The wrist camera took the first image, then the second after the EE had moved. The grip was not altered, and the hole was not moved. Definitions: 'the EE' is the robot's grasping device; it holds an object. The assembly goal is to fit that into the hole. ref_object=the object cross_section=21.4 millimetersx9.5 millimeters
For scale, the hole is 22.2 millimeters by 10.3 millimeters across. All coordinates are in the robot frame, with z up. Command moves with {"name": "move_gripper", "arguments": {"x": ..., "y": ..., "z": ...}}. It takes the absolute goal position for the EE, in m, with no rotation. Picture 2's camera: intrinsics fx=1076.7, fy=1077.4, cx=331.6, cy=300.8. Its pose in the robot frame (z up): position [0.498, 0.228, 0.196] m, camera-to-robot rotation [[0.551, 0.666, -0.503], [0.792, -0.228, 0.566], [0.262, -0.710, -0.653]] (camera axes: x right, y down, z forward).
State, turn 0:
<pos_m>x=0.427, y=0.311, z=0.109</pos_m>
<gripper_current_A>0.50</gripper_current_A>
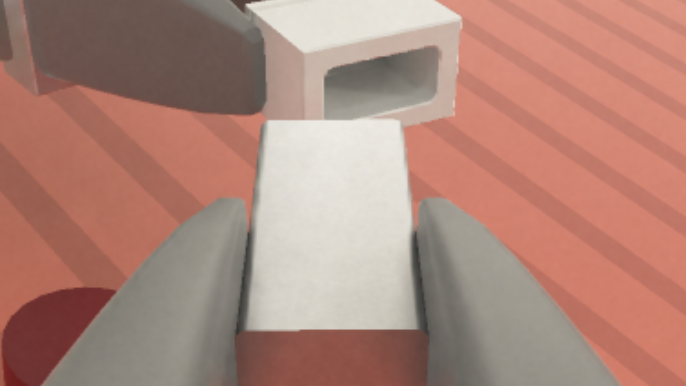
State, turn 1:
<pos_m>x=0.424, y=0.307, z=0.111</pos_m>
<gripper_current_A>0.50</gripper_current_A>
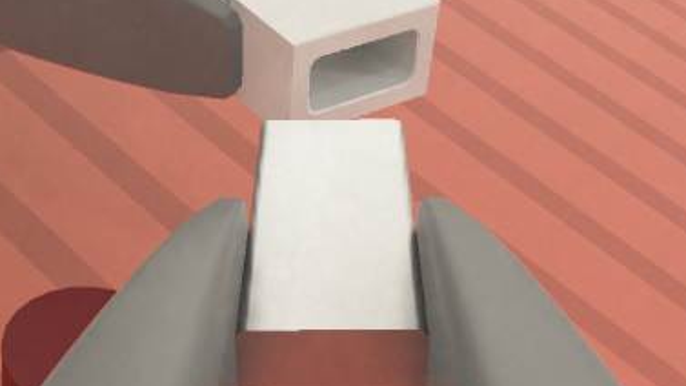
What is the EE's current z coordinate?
0.111
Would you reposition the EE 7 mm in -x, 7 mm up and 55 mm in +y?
{"name": "move_gripper", "arguments": {"x": 0.417, "y": 0.362, "z": 0.118}}
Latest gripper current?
0.50 A
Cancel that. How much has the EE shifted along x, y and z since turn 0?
x=-0.003, y=-0.004, z=0.002
